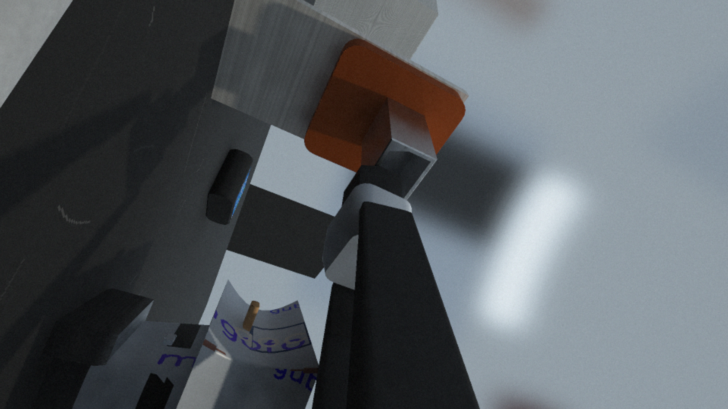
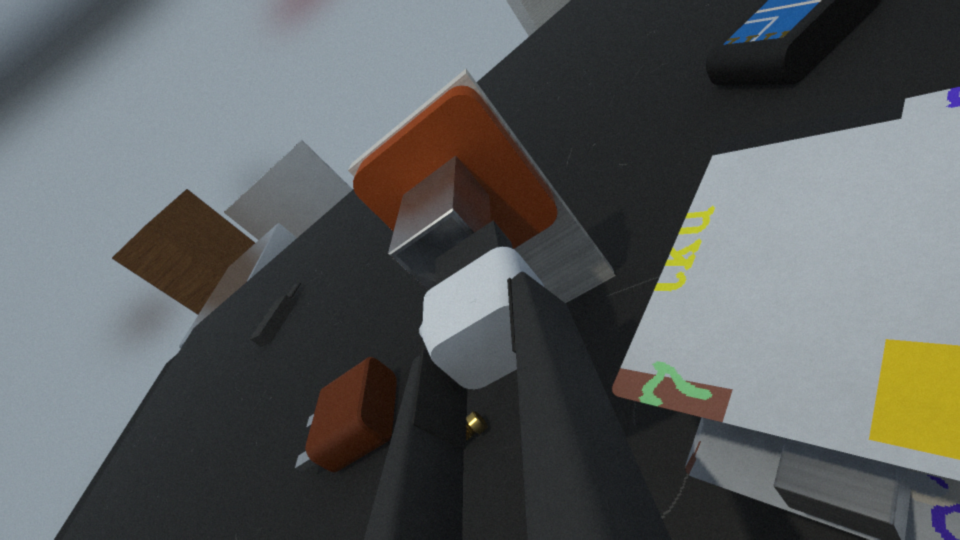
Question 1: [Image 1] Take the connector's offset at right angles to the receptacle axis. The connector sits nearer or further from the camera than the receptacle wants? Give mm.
Further, 3.3 mm.

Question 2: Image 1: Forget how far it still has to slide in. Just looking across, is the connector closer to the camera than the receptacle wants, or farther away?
farther away

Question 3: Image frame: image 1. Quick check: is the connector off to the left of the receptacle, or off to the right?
It's off to the left.

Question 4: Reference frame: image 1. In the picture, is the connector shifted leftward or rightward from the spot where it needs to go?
It's shifted leftward.

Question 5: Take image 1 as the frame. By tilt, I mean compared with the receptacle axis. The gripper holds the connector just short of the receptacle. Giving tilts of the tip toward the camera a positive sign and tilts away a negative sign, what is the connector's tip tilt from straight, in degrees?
+2.3°

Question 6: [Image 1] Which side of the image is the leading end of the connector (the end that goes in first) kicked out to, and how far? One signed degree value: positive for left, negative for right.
-2.3°

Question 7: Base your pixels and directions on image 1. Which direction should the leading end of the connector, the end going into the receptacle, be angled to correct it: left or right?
left
